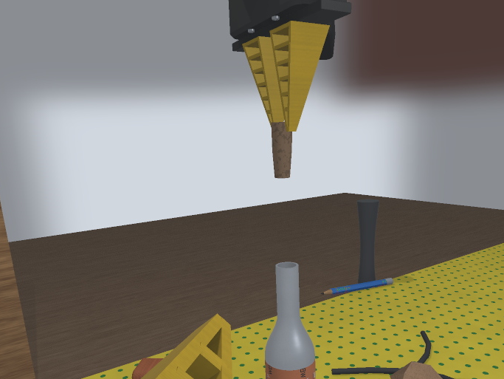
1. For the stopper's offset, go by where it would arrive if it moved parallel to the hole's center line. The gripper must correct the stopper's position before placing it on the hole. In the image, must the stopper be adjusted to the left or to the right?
To the right
